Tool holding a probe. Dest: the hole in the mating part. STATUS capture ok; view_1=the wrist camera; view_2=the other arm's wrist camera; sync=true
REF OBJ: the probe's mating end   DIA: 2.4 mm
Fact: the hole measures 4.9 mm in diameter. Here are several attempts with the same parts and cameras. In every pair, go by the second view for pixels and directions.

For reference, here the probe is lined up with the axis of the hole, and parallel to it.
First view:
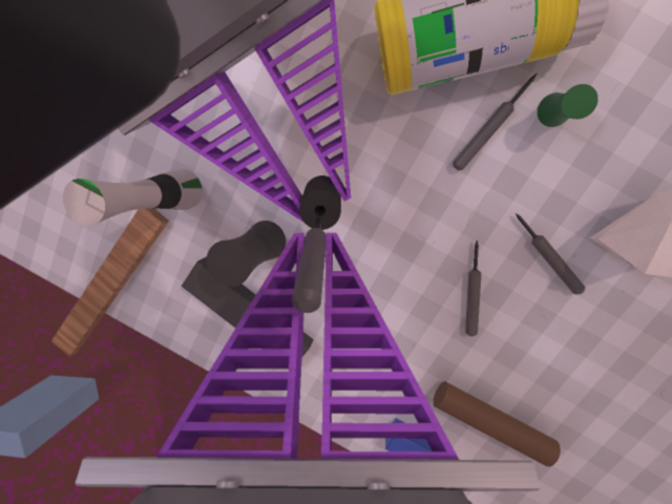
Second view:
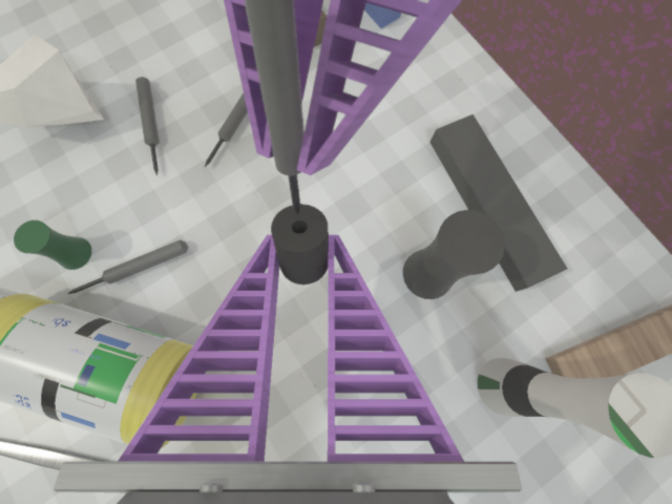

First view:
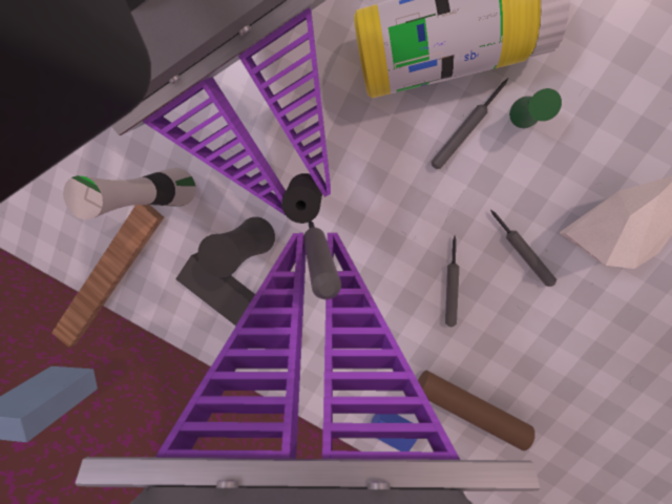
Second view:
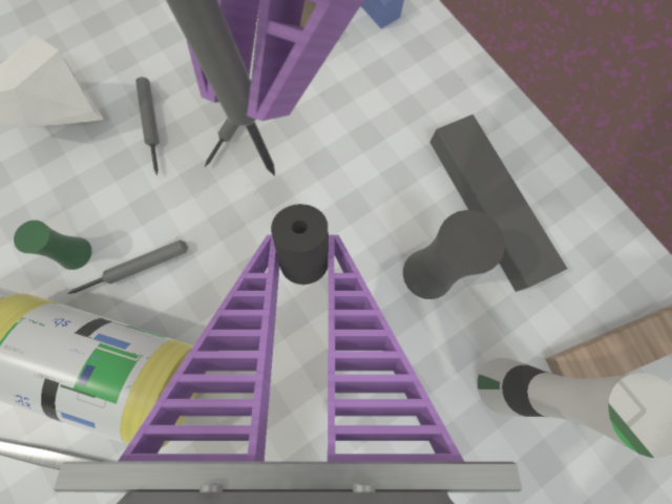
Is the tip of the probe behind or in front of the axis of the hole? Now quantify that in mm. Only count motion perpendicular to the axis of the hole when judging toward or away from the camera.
behind, 3.6 mm
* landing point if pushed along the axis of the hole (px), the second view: (283, 219)

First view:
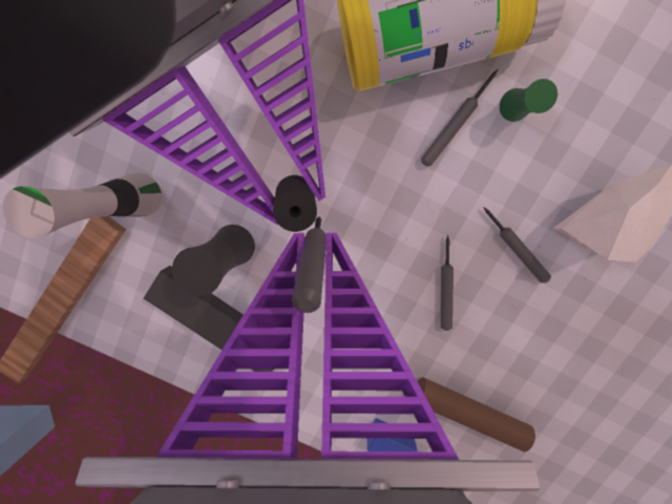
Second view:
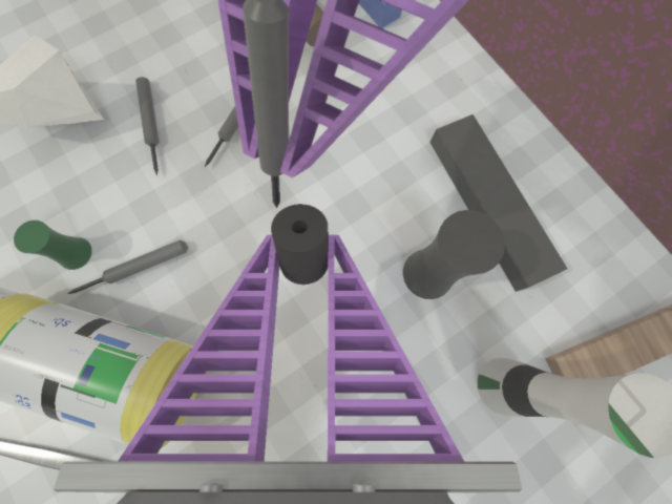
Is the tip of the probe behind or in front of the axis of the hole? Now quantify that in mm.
behind, 7.8 mm
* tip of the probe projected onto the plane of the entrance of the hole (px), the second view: (277, 209)
